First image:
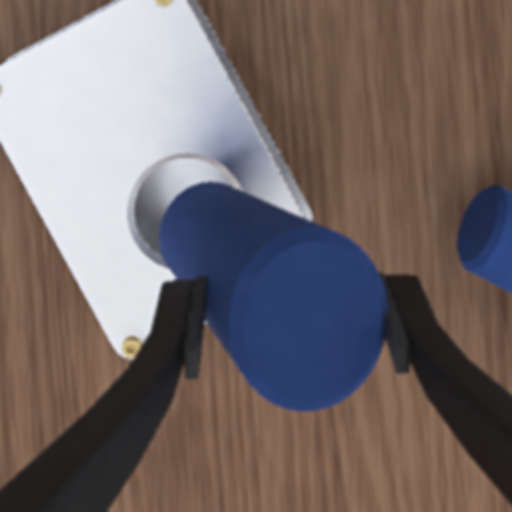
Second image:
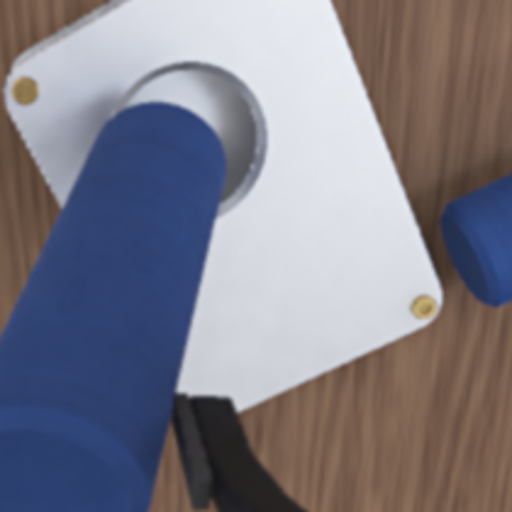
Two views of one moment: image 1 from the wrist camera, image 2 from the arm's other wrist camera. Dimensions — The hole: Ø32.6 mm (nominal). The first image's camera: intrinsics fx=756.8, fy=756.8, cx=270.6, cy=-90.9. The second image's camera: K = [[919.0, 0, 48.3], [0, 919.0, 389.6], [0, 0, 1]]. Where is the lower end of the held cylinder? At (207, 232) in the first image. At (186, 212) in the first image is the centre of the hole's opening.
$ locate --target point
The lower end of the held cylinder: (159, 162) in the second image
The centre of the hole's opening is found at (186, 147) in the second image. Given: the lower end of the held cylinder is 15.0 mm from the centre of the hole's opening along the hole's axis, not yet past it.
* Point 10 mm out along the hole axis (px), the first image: (183, 226)
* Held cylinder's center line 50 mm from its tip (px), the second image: (112, 296)
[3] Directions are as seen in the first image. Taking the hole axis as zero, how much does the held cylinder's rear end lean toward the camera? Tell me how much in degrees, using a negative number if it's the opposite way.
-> +17
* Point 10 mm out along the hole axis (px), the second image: (191, 156)
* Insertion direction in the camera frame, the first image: [-0.02, -0.01, 1.00]
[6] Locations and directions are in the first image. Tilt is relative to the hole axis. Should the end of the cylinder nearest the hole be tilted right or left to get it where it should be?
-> right
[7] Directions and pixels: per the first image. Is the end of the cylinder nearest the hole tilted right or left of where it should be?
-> left
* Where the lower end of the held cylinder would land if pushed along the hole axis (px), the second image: (152, 148)
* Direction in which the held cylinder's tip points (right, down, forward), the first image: [-0.26, 0.25, 0.93]
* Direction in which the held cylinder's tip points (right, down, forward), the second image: [0.25, -0.63, 0.73]
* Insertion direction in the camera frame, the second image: [0.01, -0.43, 0.90]
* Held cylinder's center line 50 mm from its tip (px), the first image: (248, 265)
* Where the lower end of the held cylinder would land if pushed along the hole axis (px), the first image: (210, 211)
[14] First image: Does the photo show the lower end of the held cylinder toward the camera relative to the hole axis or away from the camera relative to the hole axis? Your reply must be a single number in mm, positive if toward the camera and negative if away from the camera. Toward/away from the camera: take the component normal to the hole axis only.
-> +2
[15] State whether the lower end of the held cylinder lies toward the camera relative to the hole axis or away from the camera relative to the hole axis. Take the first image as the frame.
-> Toward
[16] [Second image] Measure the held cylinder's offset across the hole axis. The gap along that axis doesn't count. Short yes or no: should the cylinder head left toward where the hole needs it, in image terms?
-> No
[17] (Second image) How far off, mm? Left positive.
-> 7 mm
